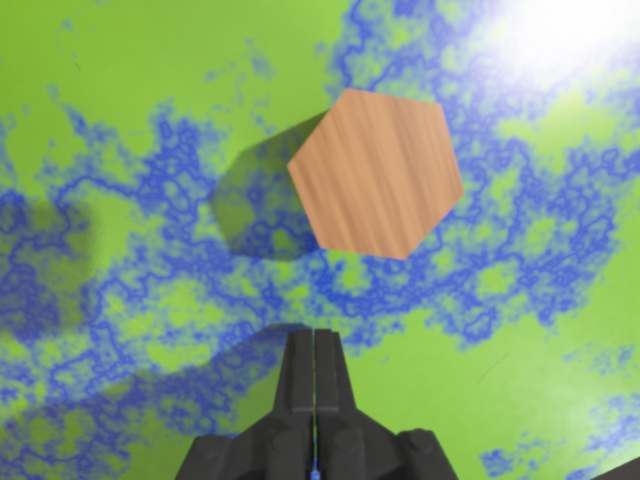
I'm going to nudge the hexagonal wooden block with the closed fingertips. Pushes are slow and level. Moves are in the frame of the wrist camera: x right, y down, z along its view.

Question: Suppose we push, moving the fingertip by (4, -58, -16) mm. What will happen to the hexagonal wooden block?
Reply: It slides, and turns clockwise by about 40° (seen from above).
